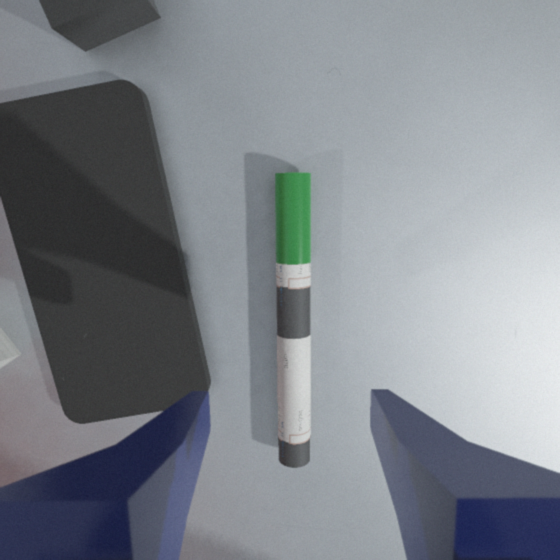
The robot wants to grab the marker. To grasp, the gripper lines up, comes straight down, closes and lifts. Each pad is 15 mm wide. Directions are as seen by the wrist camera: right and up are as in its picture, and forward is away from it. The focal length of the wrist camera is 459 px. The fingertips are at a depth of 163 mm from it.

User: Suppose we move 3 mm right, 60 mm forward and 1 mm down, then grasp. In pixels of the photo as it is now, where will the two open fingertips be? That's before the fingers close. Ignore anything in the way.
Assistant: (235, 376) and (352, 375)

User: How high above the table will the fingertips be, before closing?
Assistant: 7 mm

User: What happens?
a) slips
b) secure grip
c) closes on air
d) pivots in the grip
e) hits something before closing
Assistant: b

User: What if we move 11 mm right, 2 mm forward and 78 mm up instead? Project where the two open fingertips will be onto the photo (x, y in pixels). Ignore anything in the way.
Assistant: (241, 193) and (399, 190)

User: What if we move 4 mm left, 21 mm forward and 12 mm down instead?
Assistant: (208, 424) and (350, 423)

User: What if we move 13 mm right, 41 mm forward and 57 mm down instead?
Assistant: (253, 510) and (382, 509)

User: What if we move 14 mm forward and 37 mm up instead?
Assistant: (215, 304) and (363, 302)

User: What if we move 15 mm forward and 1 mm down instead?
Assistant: (215, 400) and (361, 398)

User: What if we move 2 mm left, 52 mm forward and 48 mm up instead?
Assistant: (223, 276) and (344, 274)

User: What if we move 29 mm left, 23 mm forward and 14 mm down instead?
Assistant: (147, 427) and (288, 425)
